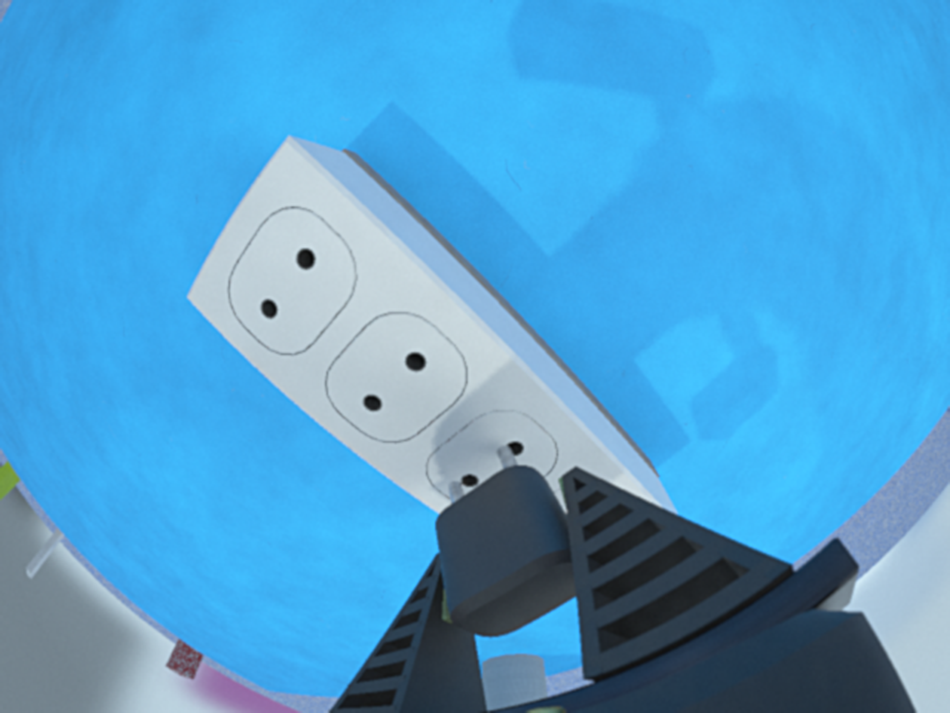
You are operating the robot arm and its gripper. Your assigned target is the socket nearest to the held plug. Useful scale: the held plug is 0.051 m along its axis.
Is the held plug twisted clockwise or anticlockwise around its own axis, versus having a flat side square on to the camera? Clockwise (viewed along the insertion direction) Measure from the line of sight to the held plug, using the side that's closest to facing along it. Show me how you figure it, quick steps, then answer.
Across its tip, its midline runs from (449, 488) to (508, 446)
Square to the camera, that would run from (442, 479) to (514, 456)
So it's rolled about 22° anticlockwise
Final answer: anticlockwise
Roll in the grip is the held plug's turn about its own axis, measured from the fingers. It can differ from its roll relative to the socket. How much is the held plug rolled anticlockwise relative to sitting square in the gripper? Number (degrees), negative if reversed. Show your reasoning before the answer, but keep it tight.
Across its tip, its midline runs from (449, 488) to (508, 446)
Square in the fingers, that would run from (452, 491) to (505, 443)
So it's rolled about 8° clockwise
Final answer: -8
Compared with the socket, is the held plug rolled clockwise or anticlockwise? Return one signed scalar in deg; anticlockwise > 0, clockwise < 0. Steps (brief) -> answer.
Across its tip, its midline runs from (449, 488) to (508, 446)
Matched to the socket, that would run from (452, 491) to (505, 443)
So it's rolled about 7° clockwise
Final answer: -7
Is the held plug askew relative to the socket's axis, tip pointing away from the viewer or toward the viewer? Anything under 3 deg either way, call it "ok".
away
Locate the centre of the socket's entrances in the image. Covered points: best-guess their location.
(491, 465)
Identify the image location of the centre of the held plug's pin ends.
(478, 468)
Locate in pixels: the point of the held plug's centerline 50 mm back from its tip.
(525, 601)
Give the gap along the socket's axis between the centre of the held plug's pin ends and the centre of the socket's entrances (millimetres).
2.3 mm
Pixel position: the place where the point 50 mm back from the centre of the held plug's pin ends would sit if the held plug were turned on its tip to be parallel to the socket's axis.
(480, 614)
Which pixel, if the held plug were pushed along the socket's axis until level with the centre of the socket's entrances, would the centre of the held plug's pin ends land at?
(478, 463)
